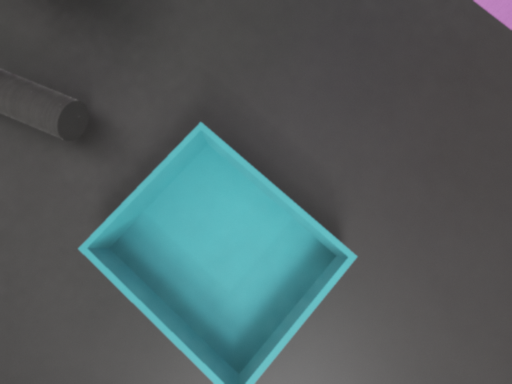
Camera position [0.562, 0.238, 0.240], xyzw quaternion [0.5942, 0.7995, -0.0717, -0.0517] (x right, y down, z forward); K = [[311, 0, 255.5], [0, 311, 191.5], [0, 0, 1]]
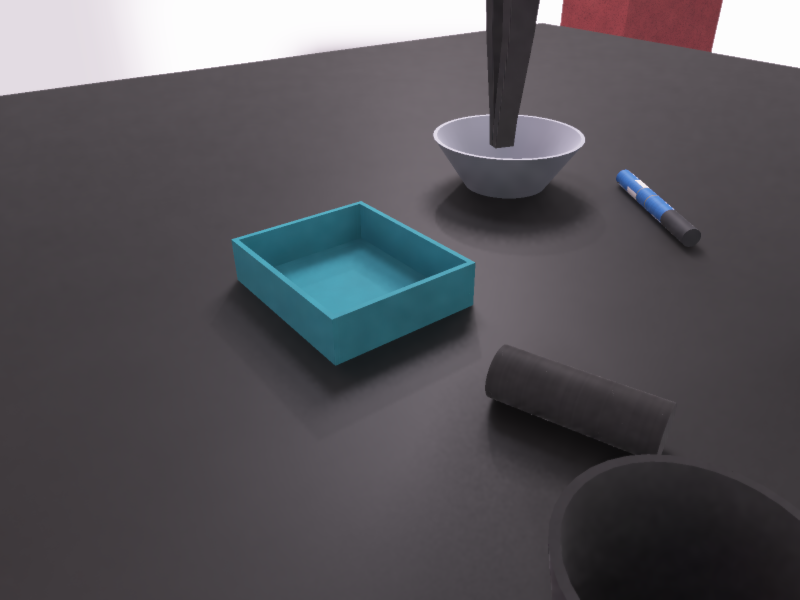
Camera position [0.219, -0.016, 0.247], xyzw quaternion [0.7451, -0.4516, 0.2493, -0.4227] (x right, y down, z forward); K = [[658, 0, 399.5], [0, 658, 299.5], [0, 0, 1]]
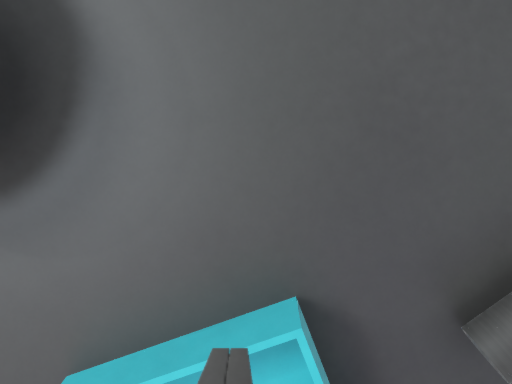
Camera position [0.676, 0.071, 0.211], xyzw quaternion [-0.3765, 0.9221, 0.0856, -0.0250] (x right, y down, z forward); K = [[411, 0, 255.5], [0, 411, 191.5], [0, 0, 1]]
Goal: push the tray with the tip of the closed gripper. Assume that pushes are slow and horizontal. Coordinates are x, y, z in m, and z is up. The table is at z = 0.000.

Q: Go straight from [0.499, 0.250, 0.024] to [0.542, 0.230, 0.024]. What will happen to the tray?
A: It slides along with almost no turn.
